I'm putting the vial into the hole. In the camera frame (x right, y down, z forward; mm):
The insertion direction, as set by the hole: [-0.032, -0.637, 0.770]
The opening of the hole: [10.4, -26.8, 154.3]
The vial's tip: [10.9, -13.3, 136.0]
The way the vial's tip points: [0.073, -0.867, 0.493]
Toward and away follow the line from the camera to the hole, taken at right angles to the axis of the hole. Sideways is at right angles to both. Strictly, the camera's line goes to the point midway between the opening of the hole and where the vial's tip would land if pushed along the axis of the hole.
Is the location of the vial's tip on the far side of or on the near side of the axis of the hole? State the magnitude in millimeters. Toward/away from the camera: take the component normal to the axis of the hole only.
Near side, 1 mm
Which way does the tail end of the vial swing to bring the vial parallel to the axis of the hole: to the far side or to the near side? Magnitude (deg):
Near side, 19°
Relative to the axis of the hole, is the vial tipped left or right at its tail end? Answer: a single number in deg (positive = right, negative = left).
-10
